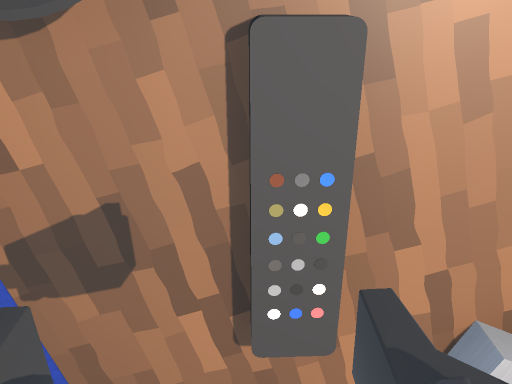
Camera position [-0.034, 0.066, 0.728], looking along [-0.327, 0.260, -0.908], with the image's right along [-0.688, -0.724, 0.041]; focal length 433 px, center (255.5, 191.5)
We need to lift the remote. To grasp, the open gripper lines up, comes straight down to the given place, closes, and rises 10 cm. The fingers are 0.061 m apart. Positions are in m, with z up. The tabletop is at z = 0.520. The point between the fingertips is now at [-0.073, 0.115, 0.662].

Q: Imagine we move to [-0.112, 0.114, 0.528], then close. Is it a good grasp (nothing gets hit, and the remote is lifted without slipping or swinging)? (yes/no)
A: no
